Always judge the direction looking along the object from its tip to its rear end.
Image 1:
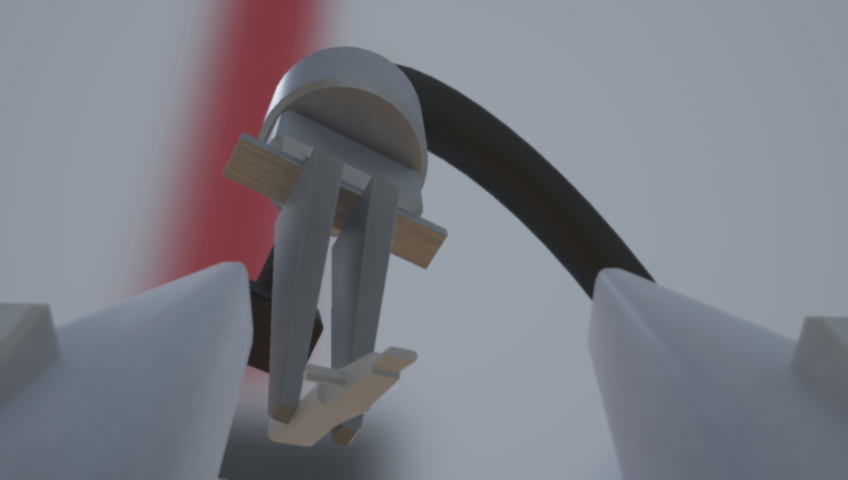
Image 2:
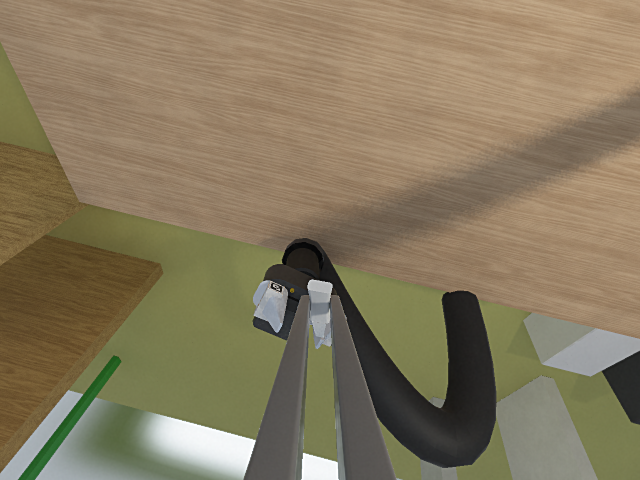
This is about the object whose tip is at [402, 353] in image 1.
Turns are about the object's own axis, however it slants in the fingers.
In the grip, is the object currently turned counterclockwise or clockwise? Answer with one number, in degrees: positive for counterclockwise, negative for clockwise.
11
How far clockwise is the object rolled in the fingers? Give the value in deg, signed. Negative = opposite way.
-11
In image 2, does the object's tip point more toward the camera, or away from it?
away
